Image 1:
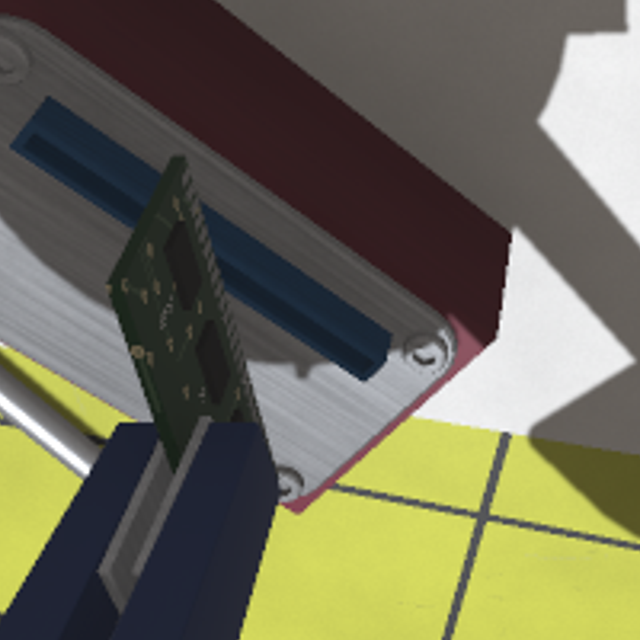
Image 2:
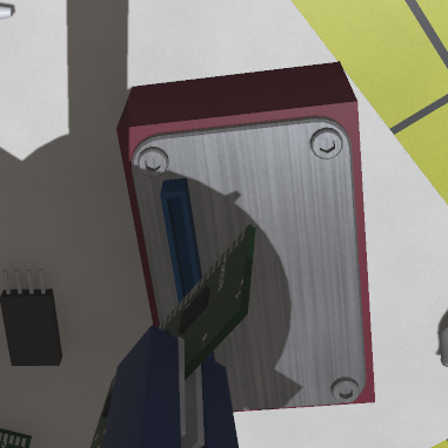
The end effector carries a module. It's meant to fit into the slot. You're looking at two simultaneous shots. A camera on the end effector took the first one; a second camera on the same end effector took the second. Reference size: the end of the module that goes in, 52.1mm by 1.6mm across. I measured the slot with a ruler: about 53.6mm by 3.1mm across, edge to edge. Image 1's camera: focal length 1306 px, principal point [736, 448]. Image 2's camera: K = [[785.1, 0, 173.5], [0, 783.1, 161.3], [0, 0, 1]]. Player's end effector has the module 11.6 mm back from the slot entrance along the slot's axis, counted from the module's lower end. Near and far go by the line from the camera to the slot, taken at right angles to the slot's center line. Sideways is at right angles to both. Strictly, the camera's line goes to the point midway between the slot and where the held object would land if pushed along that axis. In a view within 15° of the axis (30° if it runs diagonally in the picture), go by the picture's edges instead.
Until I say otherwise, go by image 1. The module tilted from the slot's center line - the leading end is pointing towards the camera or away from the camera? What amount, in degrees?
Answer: Away, 4°
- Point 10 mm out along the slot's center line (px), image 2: [187, 325]
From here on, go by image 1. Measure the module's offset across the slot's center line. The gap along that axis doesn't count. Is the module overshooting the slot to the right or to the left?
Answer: right
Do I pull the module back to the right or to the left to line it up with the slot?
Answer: left
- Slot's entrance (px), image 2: [190, 299]
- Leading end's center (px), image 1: [231, 331]
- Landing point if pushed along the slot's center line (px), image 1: [250, 283]
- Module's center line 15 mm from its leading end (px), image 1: [208, 396]
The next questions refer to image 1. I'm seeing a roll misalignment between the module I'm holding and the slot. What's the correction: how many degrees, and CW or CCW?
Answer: 43° CCW
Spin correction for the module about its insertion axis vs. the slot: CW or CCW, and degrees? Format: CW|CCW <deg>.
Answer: CCW 43
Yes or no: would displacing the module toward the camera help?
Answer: Yes
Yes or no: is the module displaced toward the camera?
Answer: No
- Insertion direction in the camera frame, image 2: [0.07, -0.40, 0.91]
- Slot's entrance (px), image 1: [211, 262]
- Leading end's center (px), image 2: [179, 307]
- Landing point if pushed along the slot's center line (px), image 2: [182, 279]
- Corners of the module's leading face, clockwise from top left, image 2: [247, 225], [253, 229], [119, 380], [114, 376]
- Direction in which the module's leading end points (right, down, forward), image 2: [0.14, -0.40, 0.91]
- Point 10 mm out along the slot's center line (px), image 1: [192, 303]
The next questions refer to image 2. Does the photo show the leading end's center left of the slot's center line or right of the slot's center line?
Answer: Left
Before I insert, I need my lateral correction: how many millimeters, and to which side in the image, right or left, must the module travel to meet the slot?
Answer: 2.1 mm, right
